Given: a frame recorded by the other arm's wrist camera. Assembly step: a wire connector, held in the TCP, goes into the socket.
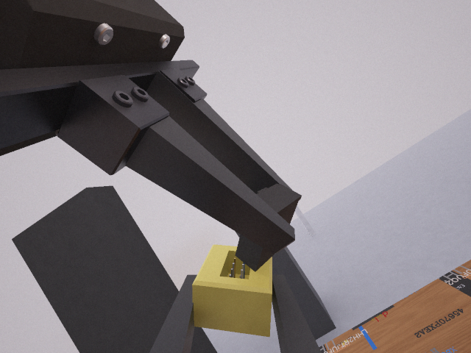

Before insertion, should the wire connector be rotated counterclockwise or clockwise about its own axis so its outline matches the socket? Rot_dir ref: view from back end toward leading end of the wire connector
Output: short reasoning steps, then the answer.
Across its leading end, its midline runs from (249, 245) to (268, 259)
Matched to the socket, that would run from (246, 249) to (270, 255)
So it's rolled about 31° clockwise
Answer: Counterclockwise
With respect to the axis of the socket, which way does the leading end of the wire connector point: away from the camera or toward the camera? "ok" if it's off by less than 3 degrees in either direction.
Away
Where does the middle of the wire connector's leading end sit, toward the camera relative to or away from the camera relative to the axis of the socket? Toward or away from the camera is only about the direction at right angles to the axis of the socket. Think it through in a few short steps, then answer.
Leading end at (258, 252), socket at (237, 263)
Gap along the axis ≈ 2.9 mm
Pushed straight in, it lands at (258, 258)
Its miss has a component of 6.1 px away from the camera
Scale that way ≈ 1.25 px/mm
Offset = 6.1 / 1.25 = 4.9 mm
Answer: Away
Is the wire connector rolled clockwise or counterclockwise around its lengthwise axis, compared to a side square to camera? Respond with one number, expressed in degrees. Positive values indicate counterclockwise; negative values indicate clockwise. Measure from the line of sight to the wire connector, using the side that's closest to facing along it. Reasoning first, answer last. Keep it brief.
Across its leading end, its midline runs from (249, 245) to (268, 259)
Square to the camera, that would run from (246, 247) to (270, 256)
So it's rolled about 23° clockwise
Answer: -23
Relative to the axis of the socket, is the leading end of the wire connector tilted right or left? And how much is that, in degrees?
11 degrees left
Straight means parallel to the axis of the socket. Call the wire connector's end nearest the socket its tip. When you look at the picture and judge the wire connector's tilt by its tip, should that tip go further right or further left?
The tip should go further right.
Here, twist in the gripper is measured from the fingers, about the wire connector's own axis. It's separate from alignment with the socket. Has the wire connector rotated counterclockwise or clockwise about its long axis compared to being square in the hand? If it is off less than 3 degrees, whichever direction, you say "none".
Clockwise
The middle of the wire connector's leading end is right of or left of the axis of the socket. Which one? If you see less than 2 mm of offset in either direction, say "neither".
Right
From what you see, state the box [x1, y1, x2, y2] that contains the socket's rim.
[219, 250, 252, 279]
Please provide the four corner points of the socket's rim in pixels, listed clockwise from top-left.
(228, 250), (252, 252), (248, 279), (219, 276)
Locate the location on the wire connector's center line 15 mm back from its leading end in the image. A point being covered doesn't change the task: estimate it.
(266, 226)
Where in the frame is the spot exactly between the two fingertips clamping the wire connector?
(286, 219)
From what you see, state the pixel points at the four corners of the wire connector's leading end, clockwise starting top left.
(234, 255), (261, 235), (280, 248), (255, 272)
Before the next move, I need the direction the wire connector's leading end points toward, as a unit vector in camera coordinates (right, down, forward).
[-0.18, 0.86, 0.48]
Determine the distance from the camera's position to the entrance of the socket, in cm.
10.8 cm
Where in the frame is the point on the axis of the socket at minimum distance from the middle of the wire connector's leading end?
(237, 257)
